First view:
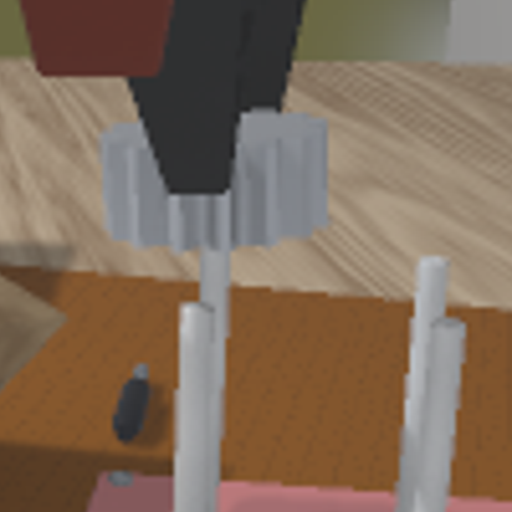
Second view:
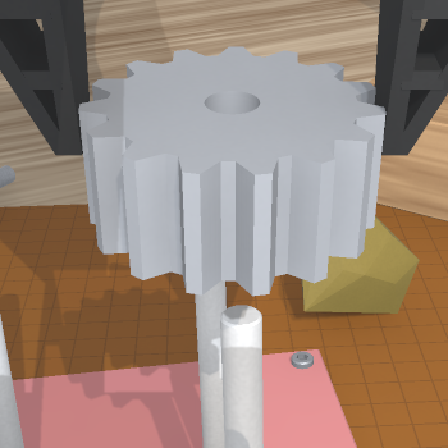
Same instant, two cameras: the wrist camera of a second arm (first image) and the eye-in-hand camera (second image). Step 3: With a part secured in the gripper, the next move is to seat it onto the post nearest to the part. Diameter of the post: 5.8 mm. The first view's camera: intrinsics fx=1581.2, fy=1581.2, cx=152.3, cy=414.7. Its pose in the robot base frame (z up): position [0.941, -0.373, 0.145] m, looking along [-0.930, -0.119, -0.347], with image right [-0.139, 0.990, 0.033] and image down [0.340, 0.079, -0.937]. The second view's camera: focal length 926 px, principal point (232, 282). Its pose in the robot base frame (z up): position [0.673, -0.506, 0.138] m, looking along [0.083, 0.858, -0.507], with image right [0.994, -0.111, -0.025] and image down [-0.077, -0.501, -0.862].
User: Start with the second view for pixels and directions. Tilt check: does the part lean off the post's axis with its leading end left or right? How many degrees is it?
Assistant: left, 1°
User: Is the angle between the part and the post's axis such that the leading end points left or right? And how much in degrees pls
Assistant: left, 1°
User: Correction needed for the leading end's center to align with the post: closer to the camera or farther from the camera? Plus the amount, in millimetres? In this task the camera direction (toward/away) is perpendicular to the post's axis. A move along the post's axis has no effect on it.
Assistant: closer, 2 mm
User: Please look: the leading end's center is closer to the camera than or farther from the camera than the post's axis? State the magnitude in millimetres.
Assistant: farther, 2 mm
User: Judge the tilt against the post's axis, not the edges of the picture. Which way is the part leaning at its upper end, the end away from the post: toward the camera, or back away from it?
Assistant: Toward the camera
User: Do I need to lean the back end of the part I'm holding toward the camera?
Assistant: No.
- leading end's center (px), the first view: (217, 224)
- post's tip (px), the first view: (198, 306)
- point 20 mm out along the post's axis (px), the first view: (203, 190)
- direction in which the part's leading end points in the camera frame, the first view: [0.05, 0.94, 0.35]
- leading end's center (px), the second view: (232, 214)
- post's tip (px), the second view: (240, 314)
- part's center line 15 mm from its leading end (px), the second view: (232, 109)
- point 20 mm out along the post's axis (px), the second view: (237, 182)
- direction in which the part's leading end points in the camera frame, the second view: [0.00, 0.82, 0.58]
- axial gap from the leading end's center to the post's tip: 14 mm
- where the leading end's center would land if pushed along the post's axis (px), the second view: (234, 305)
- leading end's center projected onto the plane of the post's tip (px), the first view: (213, 306)
